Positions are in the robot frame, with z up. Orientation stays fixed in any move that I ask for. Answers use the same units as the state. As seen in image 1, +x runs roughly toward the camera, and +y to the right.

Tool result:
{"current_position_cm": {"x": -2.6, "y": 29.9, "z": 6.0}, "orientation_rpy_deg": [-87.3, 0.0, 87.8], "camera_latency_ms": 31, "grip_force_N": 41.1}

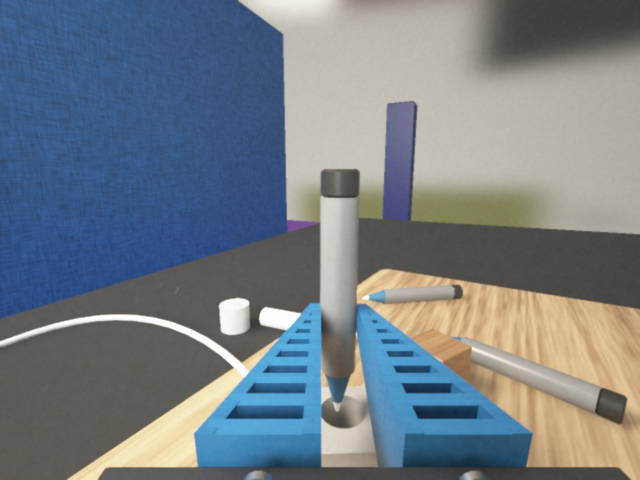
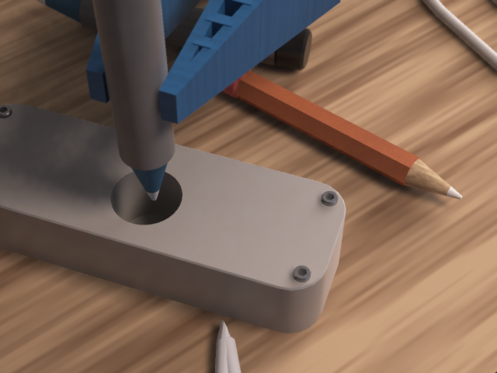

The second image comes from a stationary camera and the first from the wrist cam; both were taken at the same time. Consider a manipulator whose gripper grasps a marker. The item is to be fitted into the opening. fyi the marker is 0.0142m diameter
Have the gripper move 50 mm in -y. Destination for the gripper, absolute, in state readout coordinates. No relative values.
{"x": -2.6, "y": 24.9, "z": 6.0}
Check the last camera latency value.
31 ms
